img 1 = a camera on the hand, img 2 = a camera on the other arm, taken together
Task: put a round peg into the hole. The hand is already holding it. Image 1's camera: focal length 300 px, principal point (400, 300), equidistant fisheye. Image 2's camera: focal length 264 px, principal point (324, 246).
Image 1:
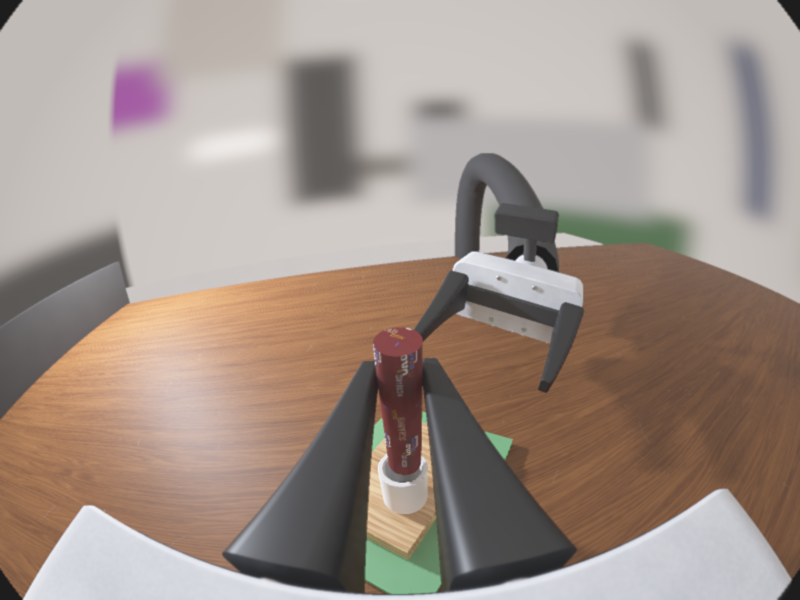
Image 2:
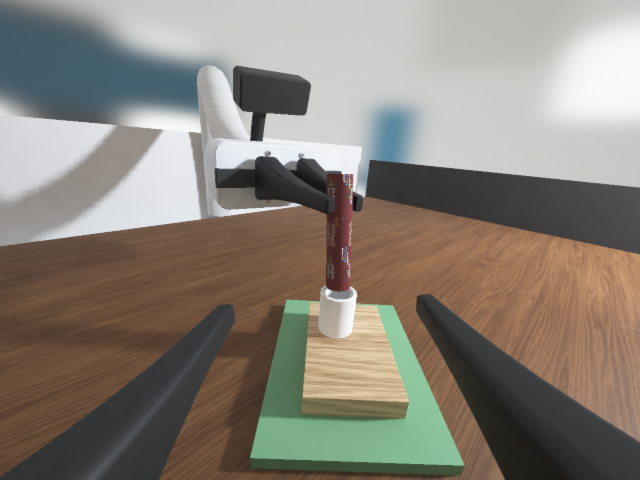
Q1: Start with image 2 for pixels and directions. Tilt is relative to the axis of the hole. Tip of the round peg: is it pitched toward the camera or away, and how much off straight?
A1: Toward, 4°
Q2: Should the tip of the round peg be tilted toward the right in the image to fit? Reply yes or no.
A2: no
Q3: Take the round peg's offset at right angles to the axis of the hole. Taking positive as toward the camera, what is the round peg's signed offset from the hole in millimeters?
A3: +1.1 mm
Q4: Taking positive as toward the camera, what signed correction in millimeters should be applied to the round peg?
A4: -1.1 mm
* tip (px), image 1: (404, 461)
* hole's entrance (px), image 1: (402, 467)
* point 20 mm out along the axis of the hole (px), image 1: (400, 445)
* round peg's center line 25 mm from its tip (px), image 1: (403, 435)
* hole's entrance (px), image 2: (338, 291)
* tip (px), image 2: (338, 286)
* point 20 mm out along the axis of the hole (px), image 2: (341, 268)
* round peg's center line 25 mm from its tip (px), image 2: (338, 255)
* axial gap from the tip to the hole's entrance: 5.0 mm
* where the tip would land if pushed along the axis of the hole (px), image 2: (337, 292)
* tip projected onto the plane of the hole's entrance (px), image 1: (405, 466)
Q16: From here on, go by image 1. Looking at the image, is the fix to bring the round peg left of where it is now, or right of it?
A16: The fix is to bring it left.
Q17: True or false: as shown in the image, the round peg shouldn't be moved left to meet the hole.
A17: False
